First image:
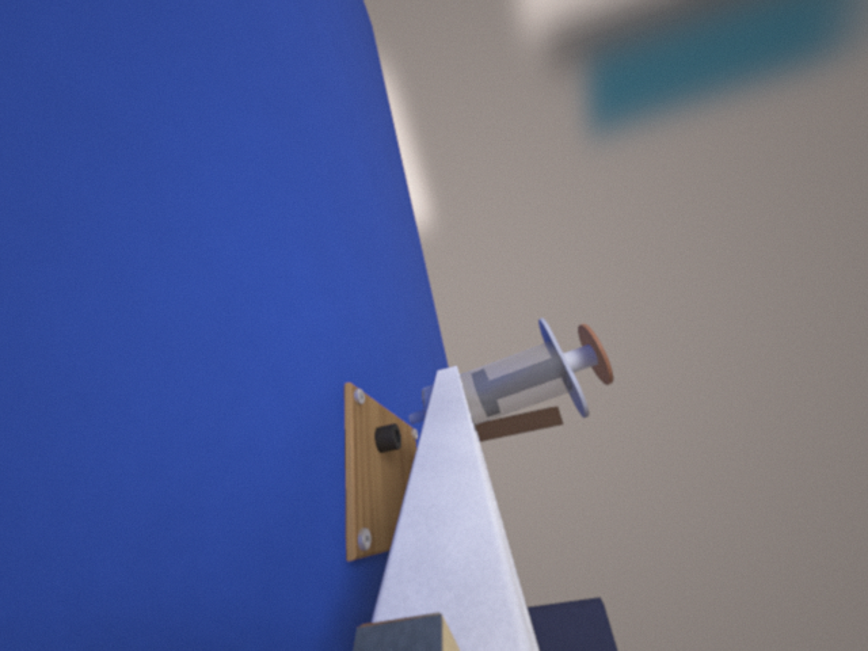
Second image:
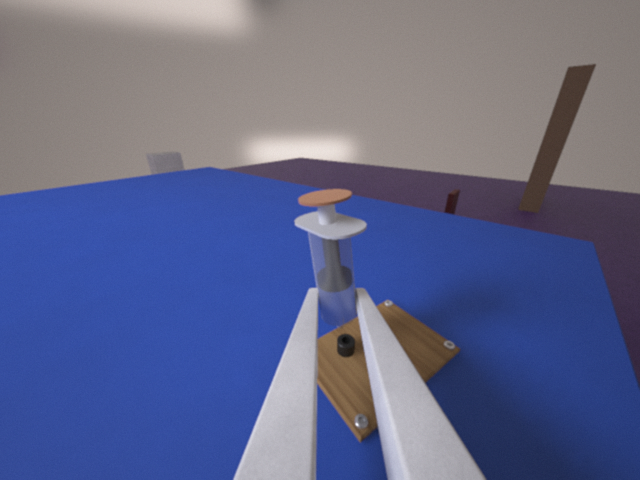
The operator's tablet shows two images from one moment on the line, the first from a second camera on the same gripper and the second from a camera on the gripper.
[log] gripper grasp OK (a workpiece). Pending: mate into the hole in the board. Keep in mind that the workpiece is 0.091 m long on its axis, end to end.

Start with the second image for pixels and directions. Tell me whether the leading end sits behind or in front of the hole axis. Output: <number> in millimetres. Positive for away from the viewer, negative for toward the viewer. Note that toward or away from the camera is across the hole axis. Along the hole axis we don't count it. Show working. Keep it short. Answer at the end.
The second image: leading end at [340, 326], hole at [346, 340]
The first image: leading end at [410, 419], hole at [397, 436]
Let g be the gap along the axis, d the offset away from the second image's camera, and s the offset to the right in the second image
s ≈ -4.1 mm
In the second image it looks 8.5 mm out along the axis: 0.68 g + 0.74 d + 0.01 s = 8.5
In the first image it looks 7.4 mm out along the axis: 0.95 g + 0.25 d + 0.17 s = 7.4
Solving: g = 7.2 mm, d = 4.9 mm
Answer: +4.9

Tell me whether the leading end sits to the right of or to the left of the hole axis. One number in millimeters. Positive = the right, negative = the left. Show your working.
Leading end at [340, 326], hole at [346, 340]
Gap along the axis ≈ 7.2 mm
Pushed straight in, it lands at [340, 334]
Its miss has a component of 6.1 px to the left
Scale that way ≈ 1.47 px/mm
Offset = 6.1 / 1.47 = 4.1 mm
Answer: -4.1

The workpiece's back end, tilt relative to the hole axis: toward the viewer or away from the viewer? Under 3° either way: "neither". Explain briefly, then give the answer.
Leading end at [340, 326]
50 mm back along its center line: [332, 262]
If it were straight, that would be at [342, 263]
The difference has a component of 0.9 px away from the viewer
At about 0.86 px/mm, that's 0.9 / 0.86 = 1.0 mm
Its back end leans asin(1.0 / 50) = 1° that way, so its leading end points toward the viewer
Answer: neither
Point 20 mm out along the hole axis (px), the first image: [437, 427]
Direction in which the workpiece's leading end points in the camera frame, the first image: [-0.92, 0.37, 0.15]
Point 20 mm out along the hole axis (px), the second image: [347, 317]
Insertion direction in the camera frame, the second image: [0.01, 0.90, 0.43]
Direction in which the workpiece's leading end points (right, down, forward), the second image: [0.13, 0.91, 0.39]
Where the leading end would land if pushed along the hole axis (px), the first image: [396, 422]

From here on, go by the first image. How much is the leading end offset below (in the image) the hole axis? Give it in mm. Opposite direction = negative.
-6.1
